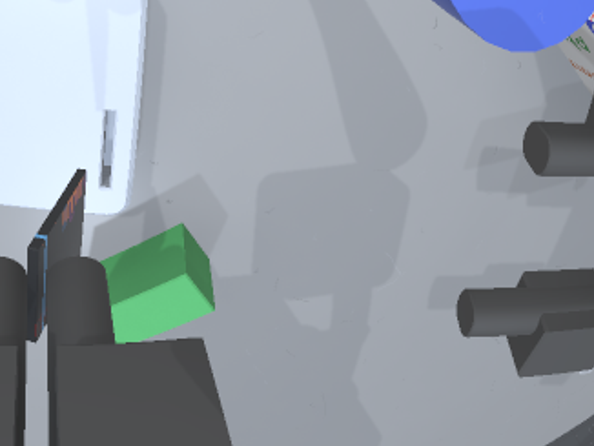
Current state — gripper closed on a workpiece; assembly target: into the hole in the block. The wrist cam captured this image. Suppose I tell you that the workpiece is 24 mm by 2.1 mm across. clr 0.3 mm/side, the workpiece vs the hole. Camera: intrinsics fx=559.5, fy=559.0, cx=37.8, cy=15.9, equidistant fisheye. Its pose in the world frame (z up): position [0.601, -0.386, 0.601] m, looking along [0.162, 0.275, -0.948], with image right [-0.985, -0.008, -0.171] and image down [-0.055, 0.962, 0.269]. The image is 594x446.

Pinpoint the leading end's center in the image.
[79, 213]
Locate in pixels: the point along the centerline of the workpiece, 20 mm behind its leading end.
[52, 262]
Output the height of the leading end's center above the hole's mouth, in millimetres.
29.8 mm
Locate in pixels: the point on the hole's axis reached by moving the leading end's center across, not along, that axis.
[99, 213]
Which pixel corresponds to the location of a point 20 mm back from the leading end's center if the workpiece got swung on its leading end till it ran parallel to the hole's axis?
[68, 269]
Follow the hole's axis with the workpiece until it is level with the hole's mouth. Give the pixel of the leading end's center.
[91, 151]
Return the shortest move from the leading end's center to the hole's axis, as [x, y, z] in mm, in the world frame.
[-4.6, -0.4, 0.0]
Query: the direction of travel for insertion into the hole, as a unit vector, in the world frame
[0.00, 0.00, -1.00]
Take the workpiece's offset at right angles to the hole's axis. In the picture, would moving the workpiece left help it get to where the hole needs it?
No
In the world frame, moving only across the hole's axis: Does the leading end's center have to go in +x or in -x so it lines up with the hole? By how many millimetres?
-x, 4.6 mm
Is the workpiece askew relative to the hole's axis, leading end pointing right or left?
Right
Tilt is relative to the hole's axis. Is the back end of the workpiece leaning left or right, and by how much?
Left, 10°
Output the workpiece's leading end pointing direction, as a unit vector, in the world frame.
[-0.17, 0.05, -0.98]
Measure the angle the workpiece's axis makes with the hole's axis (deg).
10 deg
